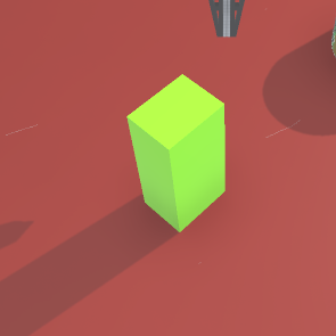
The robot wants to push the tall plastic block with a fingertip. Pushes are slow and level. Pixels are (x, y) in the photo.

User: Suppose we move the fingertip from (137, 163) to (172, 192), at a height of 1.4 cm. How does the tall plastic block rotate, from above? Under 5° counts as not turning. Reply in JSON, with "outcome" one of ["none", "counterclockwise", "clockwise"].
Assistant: {"outcome": "counterclockwise"}

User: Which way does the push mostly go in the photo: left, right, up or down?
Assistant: right
